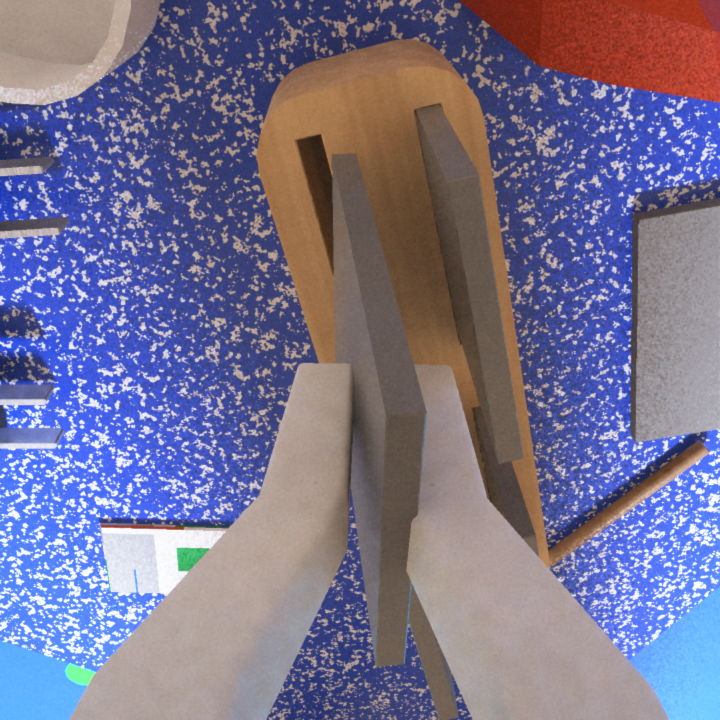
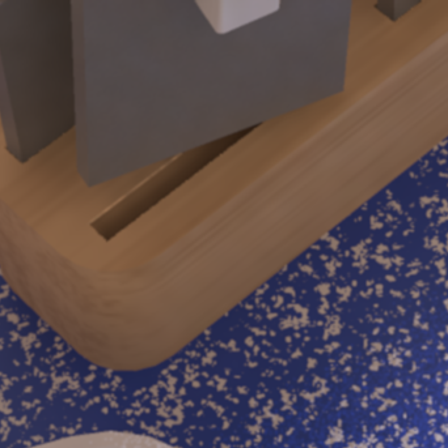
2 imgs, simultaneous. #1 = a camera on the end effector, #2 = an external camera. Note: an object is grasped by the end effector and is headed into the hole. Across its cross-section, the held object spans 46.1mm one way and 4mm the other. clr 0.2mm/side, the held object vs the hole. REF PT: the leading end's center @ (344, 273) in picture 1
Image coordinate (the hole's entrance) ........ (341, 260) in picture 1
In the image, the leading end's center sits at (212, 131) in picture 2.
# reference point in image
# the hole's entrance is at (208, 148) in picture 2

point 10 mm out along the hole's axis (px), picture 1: (342, 283)
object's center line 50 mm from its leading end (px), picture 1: (381, 476)
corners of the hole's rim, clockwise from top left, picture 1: (296, 140), (320, 134), (380, 361), (359, 365)
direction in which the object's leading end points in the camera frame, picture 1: [-0.11, -0.62, 0.78]
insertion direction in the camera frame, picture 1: [-0.03, -0.51, 0.86]
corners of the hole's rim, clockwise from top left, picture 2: (89, 223), (304, 60), (322, 75), (107, 240)
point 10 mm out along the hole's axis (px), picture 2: (204, 110)
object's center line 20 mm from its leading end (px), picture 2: (215, 40)
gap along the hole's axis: 3.2 mm
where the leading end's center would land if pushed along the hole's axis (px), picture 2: (213, 142)
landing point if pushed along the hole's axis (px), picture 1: (344, 266)

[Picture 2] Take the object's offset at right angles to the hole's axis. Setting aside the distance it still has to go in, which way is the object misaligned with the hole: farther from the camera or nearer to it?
Farther

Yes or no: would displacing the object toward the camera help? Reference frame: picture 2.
Yes

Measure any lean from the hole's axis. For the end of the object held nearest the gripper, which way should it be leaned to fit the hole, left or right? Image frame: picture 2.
left

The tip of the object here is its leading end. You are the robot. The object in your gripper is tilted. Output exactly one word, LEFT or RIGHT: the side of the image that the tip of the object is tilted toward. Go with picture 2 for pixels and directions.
LEFT

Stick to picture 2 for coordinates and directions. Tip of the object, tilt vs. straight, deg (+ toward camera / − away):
7.2°

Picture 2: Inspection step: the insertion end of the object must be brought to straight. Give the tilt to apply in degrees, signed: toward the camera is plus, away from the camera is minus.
-7.2°

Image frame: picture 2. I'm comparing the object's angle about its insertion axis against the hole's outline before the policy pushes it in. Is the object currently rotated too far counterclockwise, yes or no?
No.

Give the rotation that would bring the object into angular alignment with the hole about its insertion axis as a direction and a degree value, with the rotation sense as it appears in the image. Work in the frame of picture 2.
anticlockwise 13.4 deg
